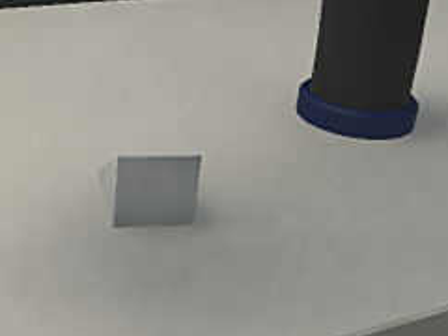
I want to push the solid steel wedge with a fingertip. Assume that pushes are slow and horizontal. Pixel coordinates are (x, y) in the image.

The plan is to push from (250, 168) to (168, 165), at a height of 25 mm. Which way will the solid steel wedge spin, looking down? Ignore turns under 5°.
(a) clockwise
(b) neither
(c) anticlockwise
c
